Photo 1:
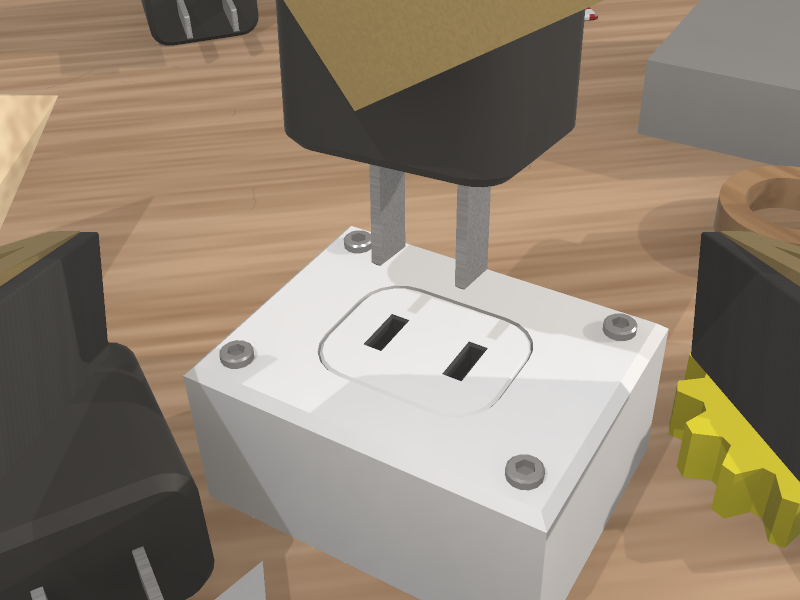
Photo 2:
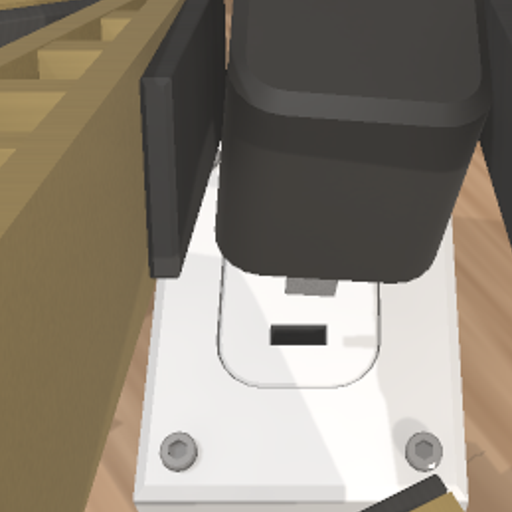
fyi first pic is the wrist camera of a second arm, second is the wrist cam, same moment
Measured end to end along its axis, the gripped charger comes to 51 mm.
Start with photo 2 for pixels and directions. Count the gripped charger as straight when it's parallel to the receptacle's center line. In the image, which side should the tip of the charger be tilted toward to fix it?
Right

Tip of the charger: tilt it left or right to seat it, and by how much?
Right by 8°

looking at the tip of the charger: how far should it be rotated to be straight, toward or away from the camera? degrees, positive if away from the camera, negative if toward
+2°

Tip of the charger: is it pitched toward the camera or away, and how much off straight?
Toward, 2°

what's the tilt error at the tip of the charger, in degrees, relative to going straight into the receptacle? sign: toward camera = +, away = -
+2°

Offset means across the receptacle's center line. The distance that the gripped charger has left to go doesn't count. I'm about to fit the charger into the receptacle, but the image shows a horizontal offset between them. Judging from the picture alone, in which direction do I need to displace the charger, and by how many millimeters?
Left, 1.8 mm.
